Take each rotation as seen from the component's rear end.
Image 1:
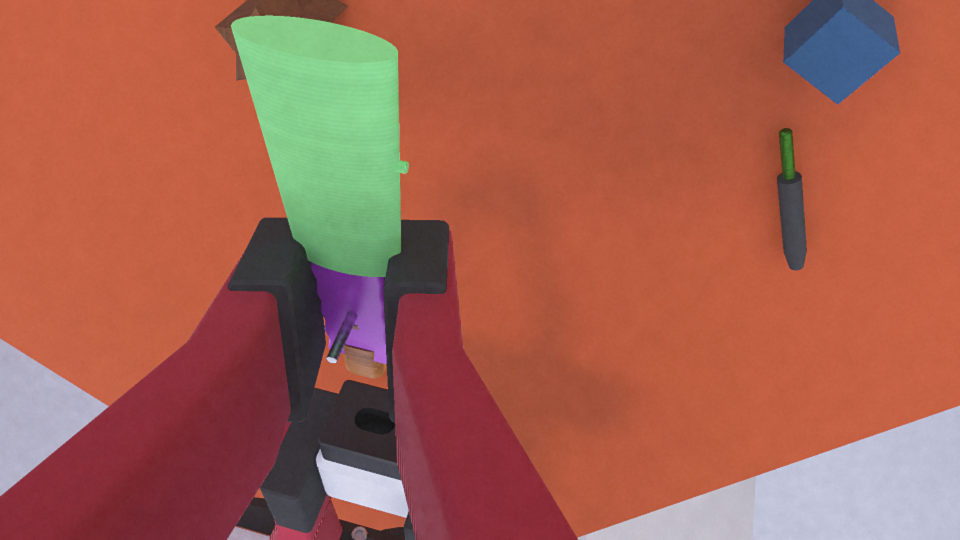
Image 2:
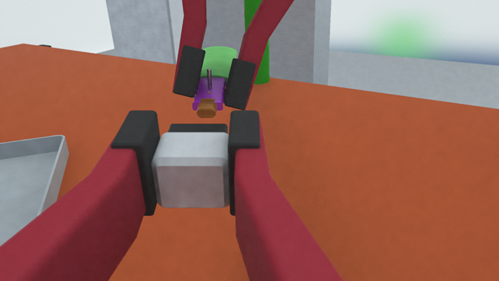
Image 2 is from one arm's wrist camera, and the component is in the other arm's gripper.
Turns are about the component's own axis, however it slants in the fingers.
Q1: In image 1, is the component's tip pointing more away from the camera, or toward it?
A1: Away
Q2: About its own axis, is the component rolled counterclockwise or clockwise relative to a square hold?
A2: Clockwise
